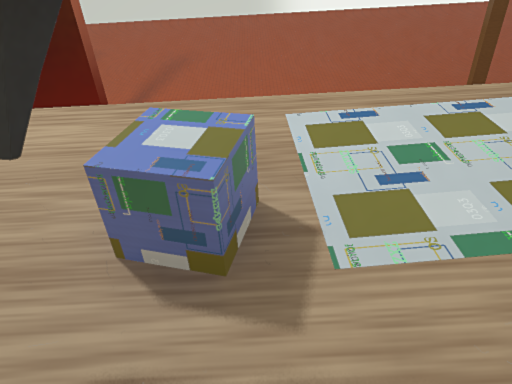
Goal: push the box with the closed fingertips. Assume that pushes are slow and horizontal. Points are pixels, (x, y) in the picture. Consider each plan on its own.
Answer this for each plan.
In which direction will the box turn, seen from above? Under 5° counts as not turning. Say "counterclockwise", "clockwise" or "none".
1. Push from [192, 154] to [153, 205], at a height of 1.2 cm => counterclockwise
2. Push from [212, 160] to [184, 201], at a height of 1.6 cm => counterclockwise
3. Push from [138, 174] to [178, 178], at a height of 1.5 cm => clockwise
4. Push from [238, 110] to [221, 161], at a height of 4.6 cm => clockwise
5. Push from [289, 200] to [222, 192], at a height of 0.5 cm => counterclockwise
